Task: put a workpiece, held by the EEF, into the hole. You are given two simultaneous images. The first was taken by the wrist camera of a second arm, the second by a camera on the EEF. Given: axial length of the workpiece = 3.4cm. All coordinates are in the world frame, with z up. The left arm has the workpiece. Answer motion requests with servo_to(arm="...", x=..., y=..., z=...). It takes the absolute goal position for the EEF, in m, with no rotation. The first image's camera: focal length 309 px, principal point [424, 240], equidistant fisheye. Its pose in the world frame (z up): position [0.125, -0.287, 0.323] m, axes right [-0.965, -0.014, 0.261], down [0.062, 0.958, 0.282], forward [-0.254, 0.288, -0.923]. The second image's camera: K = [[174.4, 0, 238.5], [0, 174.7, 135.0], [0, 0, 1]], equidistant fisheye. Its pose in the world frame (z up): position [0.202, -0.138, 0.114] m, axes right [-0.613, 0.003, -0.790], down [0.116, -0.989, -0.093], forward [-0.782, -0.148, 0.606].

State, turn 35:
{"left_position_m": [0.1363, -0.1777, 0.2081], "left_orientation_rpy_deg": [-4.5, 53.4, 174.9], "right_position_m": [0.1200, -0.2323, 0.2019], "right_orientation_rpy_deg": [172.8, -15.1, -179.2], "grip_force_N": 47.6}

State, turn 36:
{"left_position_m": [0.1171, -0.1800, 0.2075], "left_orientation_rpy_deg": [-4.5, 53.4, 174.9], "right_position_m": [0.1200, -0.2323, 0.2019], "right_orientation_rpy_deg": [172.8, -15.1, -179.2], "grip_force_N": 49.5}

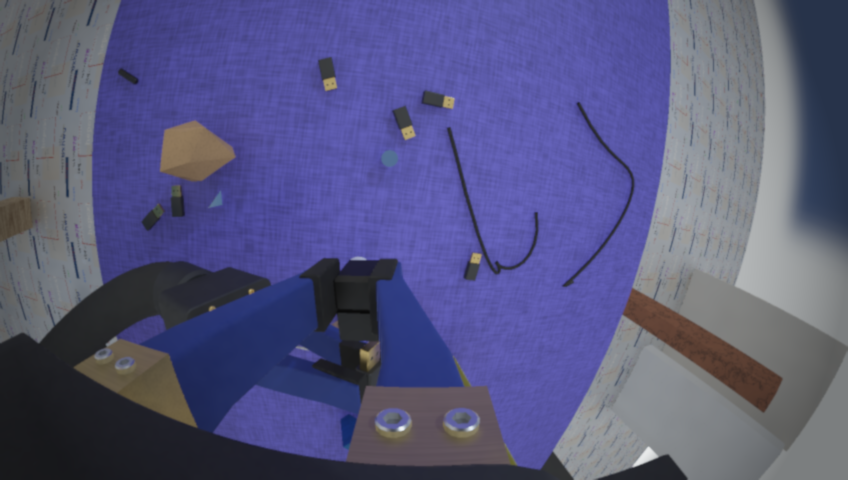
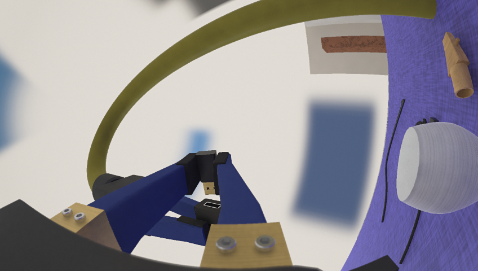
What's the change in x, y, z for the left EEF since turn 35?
[-0.0192, -0.0023, -0.0006]

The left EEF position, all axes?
[0.1171, -0.1800, 0.2075]

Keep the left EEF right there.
servo_to(arm="left", x=0.1171, y=-0.1800, z=0.2075)

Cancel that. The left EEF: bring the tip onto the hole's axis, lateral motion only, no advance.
servo_to(arm="left", x=0.1196, y=-0.1800, z=0.2068)
